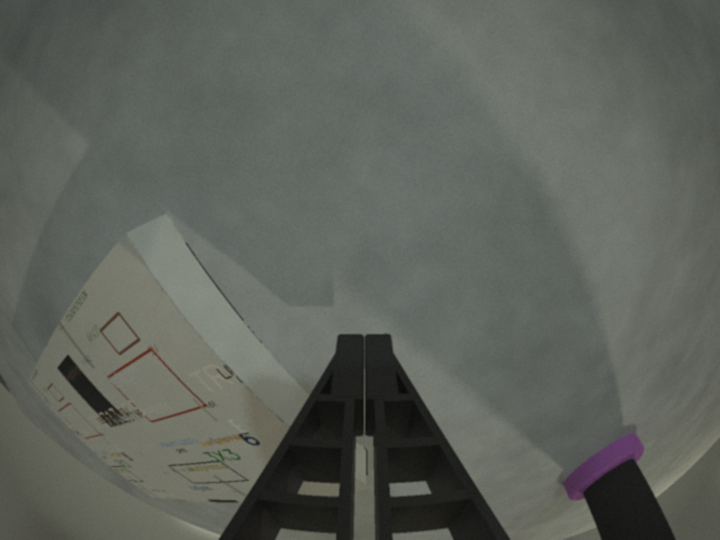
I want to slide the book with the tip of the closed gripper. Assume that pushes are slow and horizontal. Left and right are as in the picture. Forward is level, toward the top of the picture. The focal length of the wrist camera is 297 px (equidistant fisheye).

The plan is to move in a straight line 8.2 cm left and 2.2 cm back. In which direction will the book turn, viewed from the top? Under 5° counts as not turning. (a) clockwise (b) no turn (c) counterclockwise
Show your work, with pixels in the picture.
The push goes from (364, 354) to (172, 379).
In the picture, it goes mostly left.
The center of mass is at (145, 425).
The push's line passes above the center of mass.
Pushing left, above the center of mass, turns it counterclockwise.
Answer: c

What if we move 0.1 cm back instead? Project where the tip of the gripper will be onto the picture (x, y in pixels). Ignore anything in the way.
(364, 357)
